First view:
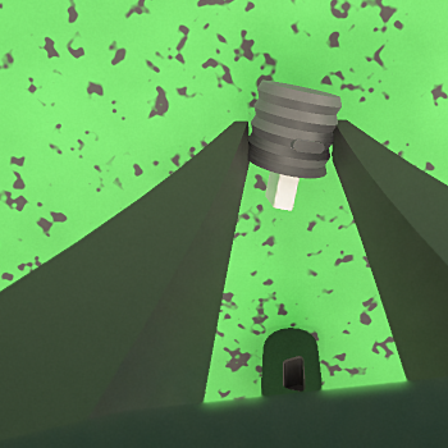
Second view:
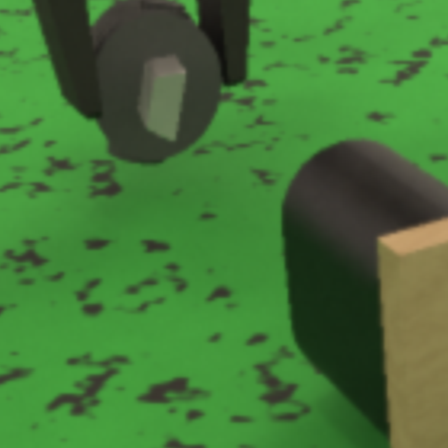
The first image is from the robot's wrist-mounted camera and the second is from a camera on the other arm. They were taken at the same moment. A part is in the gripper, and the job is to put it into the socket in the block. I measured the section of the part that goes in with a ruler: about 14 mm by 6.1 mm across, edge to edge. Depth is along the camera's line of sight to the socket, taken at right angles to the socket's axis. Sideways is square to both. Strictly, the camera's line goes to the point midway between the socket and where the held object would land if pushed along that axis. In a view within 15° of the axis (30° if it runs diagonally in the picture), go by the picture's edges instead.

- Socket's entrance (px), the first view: (293, 373)
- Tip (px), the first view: (277, 202)
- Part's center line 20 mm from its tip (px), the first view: (289, 142)
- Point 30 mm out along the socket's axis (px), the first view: (293, 305)
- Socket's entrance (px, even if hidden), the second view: (354, 232)
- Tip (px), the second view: (165, 105)
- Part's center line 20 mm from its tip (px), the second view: (152, 80)
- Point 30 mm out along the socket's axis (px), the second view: (274, 169)
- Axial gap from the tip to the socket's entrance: 70 mm
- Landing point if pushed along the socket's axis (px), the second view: (327, 237)
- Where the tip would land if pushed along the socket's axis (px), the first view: (281, 374)
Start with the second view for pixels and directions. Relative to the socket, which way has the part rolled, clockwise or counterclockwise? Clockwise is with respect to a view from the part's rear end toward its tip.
Counterclockwise
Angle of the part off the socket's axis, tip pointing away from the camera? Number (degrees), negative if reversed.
-12
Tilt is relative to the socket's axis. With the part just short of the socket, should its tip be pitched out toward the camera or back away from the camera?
Back away from the camera
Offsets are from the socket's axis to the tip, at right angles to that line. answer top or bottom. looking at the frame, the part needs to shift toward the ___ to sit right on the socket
top
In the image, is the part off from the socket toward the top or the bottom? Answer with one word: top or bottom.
bottom
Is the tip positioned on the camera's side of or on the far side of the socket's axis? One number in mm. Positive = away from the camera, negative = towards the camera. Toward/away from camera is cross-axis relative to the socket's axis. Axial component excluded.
-3
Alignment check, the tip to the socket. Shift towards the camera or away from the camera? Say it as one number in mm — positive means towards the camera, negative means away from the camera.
-3
